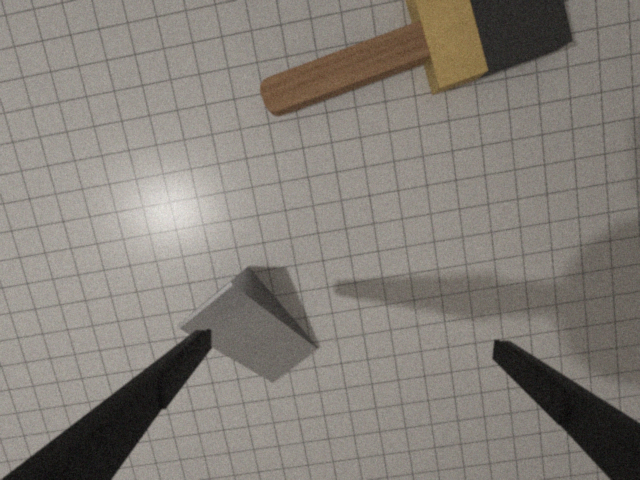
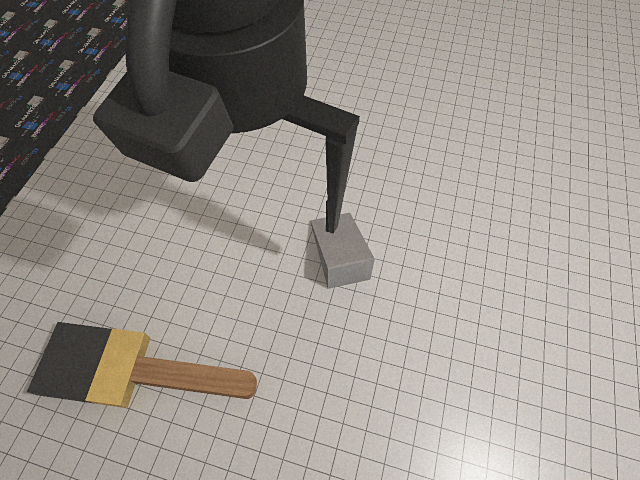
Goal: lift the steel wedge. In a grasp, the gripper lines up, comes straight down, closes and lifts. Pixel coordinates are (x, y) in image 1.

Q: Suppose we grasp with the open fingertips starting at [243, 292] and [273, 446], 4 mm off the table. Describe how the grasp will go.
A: A finger hits the steel wedge on the way in.
